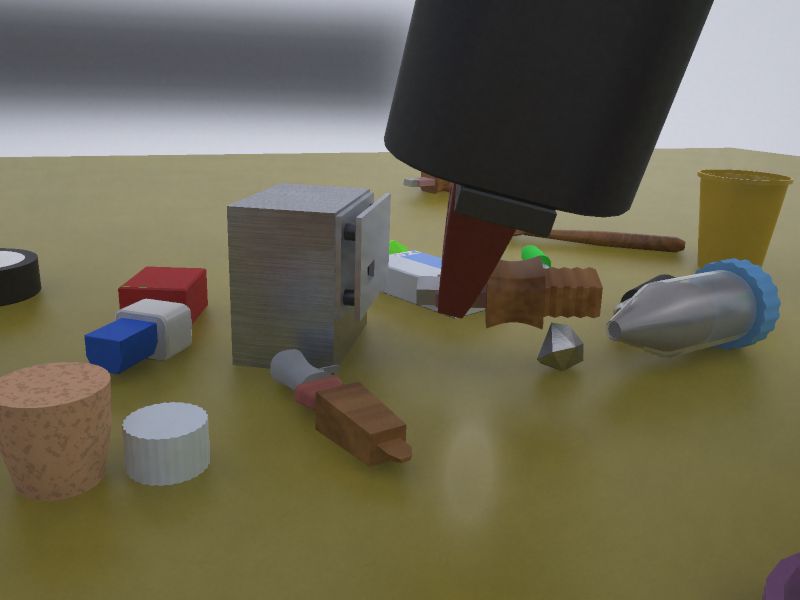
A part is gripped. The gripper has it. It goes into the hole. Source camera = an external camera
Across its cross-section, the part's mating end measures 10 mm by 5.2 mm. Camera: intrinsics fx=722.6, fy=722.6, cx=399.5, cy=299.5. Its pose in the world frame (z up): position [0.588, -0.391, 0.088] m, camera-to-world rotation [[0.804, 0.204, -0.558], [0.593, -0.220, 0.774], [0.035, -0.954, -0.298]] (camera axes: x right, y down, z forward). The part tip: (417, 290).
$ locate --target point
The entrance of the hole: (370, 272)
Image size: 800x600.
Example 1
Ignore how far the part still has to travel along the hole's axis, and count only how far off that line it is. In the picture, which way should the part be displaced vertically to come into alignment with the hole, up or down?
Up
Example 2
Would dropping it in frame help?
No
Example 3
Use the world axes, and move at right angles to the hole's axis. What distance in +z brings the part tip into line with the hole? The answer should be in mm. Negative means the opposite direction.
4.7
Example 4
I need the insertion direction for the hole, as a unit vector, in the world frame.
[-0.89, -0.45, 0.00]
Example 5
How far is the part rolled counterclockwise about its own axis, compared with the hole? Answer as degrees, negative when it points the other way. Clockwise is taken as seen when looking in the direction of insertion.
8.8
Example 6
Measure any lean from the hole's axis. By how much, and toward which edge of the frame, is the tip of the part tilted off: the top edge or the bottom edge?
4.0° toward the bottom edge
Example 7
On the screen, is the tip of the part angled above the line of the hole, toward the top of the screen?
No
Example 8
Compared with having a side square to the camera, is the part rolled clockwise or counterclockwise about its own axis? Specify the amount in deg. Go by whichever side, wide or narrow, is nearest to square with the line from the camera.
Counterclockwise, 25.1 degrees
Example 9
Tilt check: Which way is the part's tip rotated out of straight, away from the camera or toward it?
The tip is rotated 3.3° toward the camera.
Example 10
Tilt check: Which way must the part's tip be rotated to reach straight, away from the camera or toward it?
The tip must be rotated 3.3° away from the camera.
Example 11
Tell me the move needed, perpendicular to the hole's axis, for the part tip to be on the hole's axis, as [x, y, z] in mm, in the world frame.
[0.0, 0.0, 4.7]
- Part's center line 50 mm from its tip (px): (582, 292)
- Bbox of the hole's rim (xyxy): [367, 259, 374, 285]
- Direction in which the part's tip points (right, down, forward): [-1.00, -0.01, 0.09]
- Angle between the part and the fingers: 74.9 degrees
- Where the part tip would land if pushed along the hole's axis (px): (370, 286)
